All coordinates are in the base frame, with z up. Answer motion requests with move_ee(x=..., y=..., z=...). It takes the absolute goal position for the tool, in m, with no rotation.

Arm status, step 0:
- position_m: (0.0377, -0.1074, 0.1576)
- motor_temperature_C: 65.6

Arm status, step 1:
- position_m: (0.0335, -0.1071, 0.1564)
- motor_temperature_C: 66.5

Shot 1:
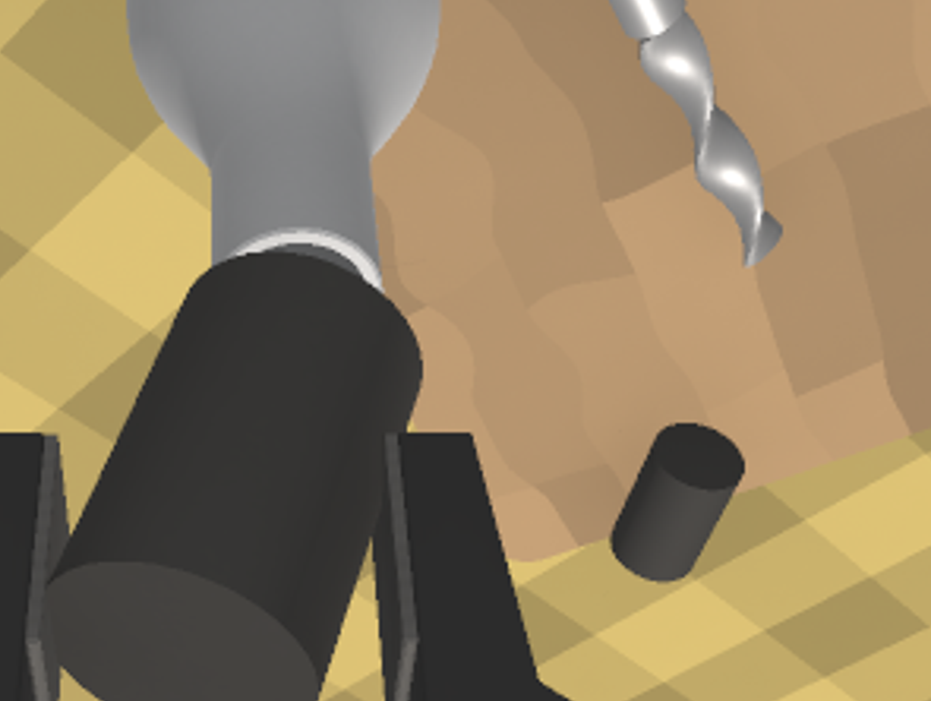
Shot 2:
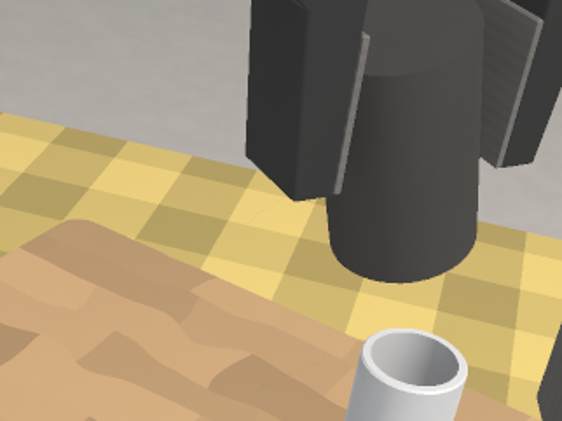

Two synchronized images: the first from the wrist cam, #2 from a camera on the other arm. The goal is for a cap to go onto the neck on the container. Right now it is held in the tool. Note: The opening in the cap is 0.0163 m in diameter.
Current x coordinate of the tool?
0.0335 m
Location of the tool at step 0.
(0.0377, -0.1074, 0.1576)
